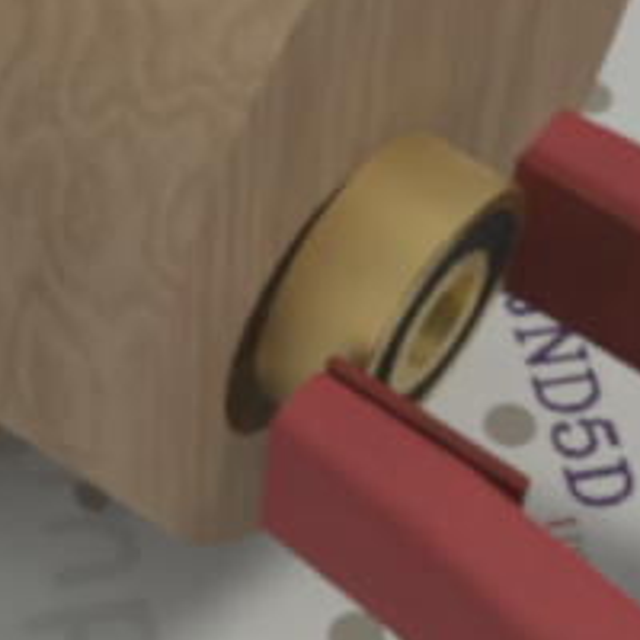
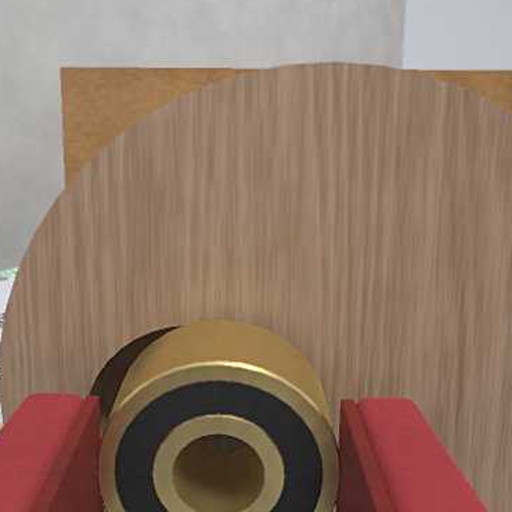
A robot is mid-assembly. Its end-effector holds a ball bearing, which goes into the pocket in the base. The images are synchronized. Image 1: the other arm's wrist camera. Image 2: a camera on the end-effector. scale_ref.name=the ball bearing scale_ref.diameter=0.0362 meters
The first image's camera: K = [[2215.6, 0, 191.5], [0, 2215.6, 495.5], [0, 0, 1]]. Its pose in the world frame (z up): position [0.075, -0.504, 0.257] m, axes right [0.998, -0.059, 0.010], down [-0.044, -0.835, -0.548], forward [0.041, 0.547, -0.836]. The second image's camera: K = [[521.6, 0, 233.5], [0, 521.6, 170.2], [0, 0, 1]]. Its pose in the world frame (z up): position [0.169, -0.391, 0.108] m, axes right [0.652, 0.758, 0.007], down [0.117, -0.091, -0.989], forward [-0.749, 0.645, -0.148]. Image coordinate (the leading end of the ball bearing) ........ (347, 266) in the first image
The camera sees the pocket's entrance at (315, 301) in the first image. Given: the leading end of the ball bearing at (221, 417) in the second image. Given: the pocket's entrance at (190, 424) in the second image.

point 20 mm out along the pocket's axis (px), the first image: (457, 384)
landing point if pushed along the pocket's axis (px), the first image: (342, 263)
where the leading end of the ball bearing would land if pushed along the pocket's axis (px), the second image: (221, 415)
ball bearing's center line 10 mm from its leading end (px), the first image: (416, 309)
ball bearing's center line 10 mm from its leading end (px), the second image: (219, 459)
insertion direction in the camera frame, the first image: [-0.80, -0.51, 0.32]
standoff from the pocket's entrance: 0.8 mm

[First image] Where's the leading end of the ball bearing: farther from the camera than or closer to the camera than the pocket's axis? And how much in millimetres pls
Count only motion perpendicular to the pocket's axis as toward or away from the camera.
farther, 1.7 mm

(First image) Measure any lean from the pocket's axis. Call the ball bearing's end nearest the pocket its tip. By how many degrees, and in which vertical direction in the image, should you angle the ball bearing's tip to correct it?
1.8° down
